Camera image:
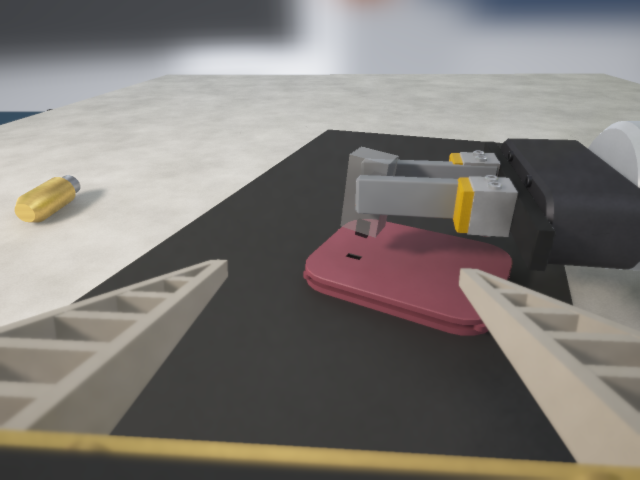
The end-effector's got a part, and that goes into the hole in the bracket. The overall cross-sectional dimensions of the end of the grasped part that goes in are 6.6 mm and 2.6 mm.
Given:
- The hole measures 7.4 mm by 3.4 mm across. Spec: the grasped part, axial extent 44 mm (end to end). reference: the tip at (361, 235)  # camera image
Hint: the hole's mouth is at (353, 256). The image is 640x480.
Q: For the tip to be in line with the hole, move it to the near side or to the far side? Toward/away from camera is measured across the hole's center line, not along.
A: near side
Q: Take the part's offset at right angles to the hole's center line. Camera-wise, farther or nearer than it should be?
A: Farther
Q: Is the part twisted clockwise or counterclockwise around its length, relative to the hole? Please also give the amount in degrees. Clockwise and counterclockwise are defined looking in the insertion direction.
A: Can't tell exactly from this view: somewhere between 17° clockwise and 20° counterclockwise. I'd look again from closer, or from another side.
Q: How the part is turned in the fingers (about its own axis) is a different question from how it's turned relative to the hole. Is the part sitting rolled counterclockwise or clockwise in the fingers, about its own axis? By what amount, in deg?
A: Unclear from this view: probably between 24° clockwise and 13° counterclockwise. I'd look again from closer, or from another side.
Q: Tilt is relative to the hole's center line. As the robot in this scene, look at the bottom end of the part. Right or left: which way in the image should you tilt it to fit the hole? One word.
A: right
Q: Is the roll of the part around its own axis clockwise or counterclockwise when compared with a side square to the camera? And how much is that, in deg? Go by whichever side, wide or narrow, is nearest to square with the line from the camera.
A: Can't tell exactly from this view: probably between 28° clockwise and 9° counterclockwise. A closer look or another angle would help.
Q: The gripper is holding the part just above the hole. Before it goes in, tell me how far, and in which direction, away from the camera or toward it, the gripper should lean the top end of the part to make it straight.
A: 3 degrees, away from the camera
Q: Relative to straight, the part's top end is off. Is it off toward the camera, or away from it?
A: toward
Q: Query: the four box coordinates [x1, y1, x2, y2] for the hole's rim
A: [346, 253, 361, 259]
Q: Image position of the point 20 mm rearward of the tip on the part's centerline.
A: (367, 201)
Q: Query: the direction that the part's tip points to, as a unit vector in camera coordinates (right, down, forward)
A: [-0.08, 0.84, 0.53]
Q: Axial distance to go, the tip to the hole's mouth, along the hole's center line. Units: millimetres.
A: 11 mm
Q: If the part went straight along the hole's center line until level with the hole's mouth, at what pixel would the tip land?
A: (360, 254)
